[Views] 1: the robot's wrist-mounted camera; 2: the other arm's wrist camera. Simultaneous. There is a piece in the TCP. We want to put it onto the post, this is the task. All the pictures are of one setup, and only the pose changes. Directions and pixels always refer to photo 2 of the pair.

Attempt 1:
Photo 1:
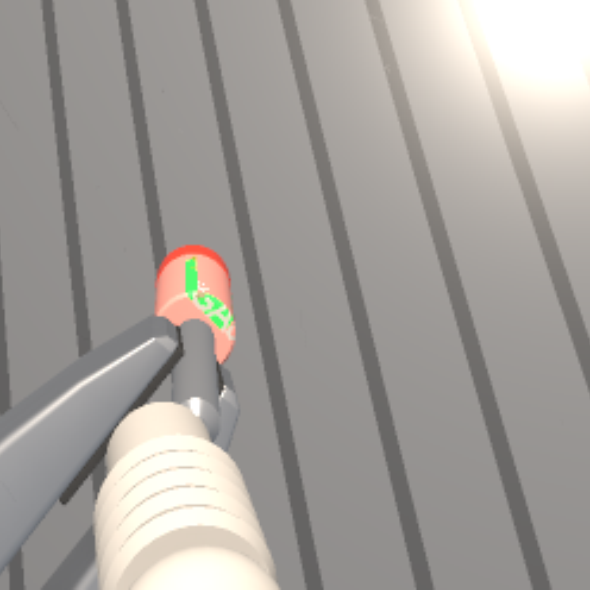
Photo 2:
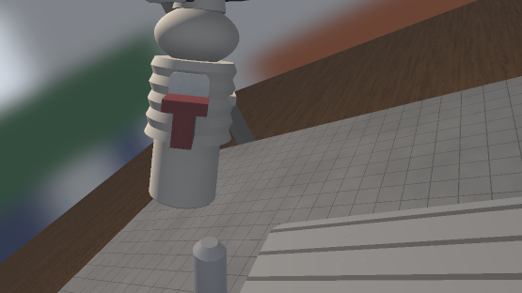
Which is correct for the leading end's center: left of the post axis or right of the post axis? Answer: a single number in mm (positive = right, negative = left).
-5.4
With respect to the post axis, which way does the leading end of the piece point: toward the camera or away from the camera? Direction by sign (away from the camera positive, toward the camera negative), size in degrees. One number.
-5
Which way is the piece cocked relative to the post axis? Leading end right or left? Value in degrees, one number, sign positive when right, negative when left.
-7

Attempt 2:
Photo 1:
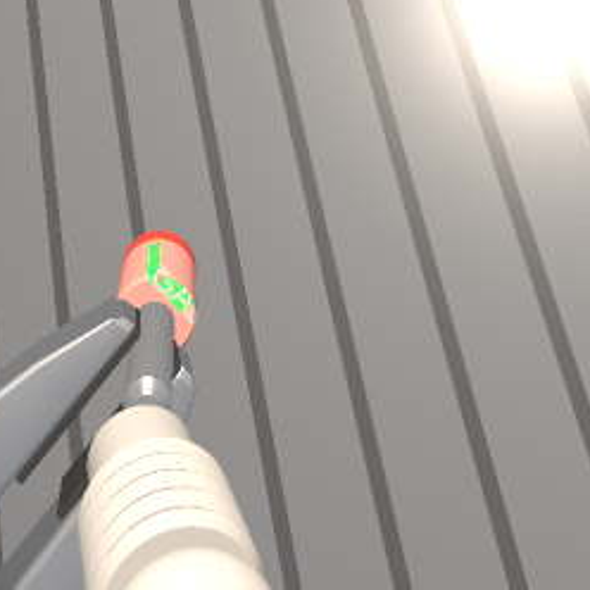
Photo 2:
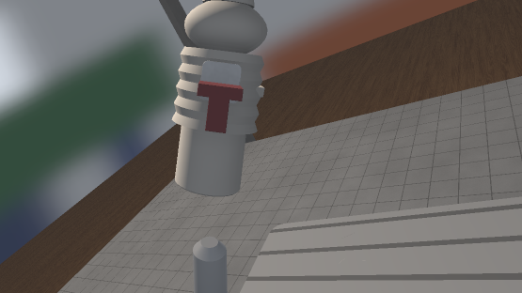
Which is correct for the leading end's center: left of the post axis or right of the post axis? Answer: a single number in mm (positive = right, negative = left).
-0.2
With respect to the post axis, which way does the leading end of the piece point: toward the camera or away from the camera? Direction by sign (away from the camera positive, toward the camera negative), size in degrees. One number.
-8
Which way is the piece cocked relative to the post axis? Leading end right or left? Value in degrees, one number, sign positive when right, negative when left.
-8

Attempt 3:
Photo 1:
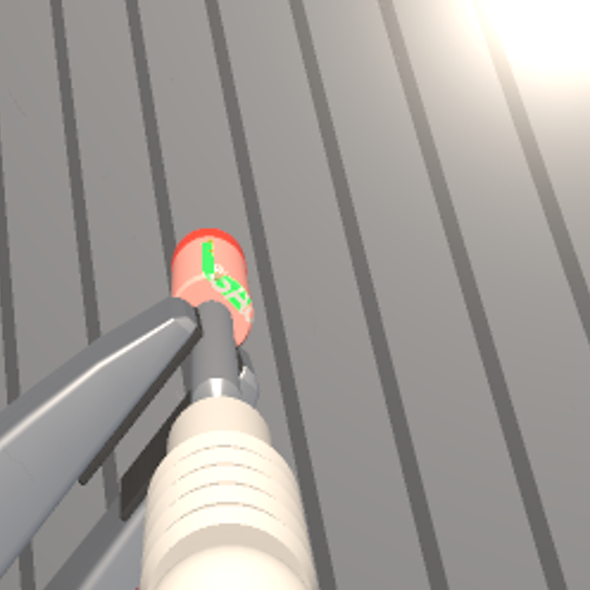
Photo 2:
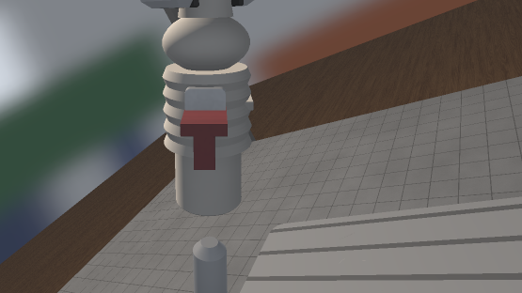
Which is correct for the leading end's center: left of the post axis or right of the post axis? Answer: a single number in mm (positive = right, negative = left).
0.1
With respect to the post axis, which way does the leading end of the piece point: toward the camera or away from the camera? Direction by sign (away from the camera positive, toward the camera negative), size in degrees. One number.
1
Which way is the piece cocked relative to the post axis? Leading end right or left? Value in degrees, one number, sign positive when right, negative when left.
0

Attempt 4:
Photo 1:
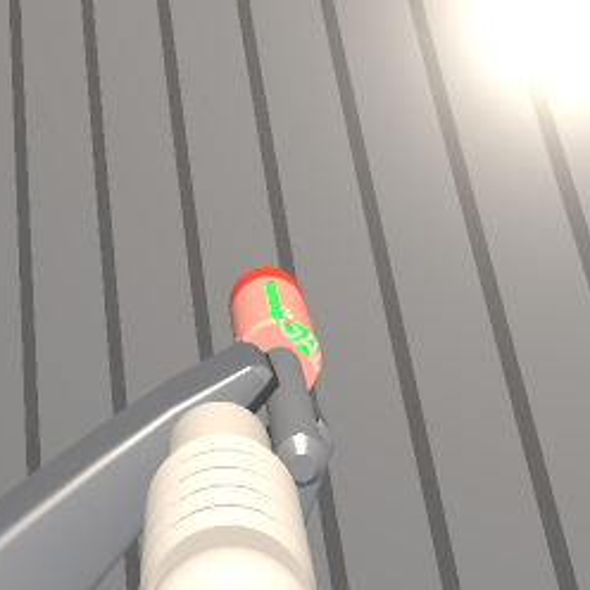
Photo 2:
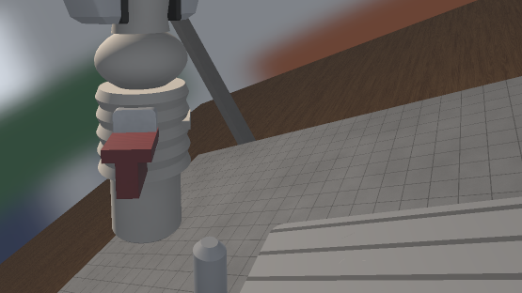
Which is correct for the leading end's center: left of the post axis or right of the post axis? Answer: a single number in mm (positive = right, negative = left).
-12.5
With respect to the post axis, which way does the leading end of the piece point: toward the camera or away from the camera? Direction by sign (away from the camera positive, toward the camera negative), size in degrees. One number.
0
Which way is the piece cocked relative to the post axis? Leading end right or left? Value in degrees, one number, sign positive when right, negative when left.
0

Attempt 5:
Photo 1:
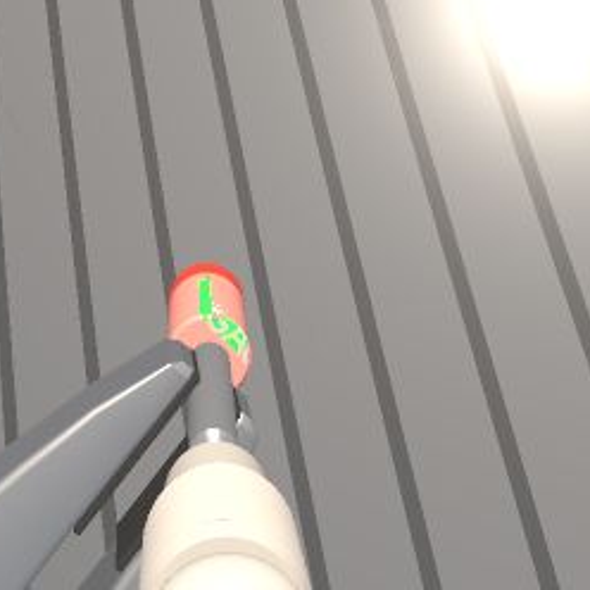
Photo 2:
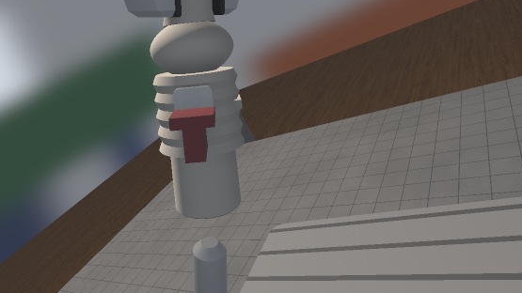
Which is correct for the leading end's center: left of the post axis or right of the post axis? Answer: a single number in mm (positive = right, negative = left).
0.0
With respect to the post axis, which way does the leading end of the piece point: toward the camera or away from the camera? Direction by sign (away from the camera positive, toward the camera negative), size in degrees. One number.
-6
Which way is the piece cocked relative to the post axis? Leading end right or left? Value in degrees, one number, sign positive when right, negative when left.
5
